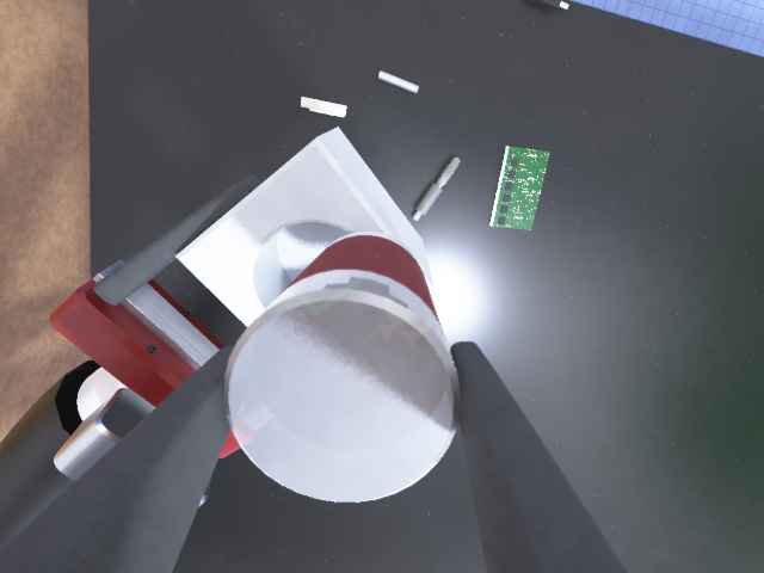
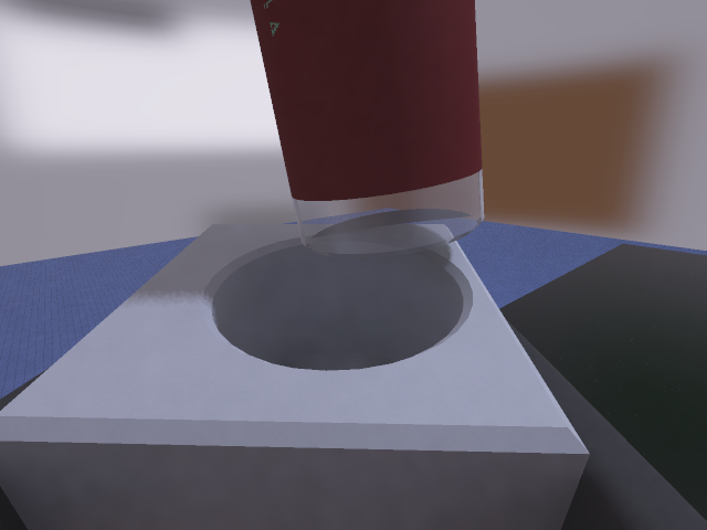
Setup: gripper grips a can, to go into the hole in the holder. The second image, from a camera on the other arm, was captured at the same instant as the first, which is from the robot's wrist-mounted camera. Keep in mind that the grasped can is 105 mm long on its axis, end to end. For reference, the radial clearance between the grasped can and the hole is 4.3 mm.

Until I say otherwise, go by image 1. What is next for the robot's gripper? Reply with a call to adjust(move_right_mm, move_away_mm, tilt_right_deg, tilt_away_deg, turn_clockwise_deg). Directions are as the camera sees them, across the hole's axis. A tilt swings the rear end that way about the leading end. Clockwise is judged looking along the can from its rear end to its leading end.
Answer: adjust(-25.8, 8.6, 3, 10, 0)

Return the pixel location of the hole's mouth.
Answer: (315, 284)

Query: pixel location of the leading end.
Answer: (367, 287)

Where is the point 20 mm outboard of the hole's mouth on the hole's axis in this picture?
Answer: (307, 303)

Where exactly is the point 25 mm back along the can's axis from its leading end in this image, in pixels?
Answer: (364, 302)

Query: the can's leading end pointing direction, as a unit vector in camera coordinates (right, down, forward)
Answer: [0.04, -0.23, 0.97]

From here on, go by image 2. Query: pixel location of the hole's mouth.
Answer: (338, 279)

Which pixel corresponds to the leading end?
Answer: (390, 229)

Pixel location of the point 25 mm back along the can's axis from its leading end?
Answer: (379, 147)

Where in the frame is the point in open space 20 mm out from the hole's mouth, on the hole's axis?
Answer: (336, 207)

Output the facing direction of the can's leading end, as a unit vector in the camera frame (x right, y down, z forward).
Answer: [0.16, 0.94, 0.31]

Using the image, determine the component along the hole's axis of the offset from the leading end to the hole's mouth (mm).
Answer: 6.1

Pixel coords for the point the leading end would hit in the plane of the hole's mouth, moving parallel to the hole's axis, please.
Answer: (389, 246)

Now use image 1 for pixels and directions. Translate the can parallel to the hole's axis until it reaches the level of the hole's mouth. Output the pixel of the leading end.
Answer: (368, 282)
